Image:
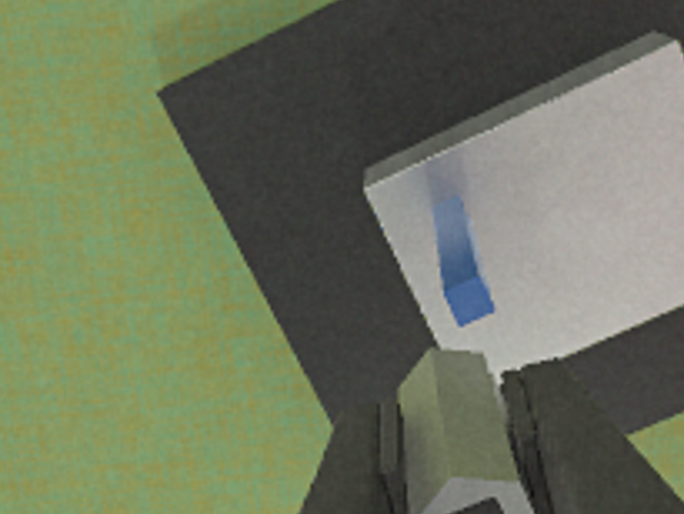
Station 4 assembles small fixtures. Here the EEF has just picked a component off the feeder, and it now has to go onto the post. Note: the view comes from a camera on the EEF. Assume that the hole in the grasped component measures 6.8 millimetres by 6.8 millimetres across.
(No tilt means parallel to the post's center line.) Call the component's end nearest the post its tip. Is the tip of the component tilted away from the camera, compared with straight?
No
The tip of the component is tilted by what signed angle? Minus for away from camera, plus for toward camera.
+1.6°
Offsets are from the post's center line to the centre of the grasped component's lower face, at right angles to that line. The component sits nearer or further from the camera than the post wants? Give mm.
Further, 4.6 mm.
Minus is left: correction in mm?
4.8 mm
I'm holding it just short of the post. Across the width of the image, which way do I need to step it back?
To the right.
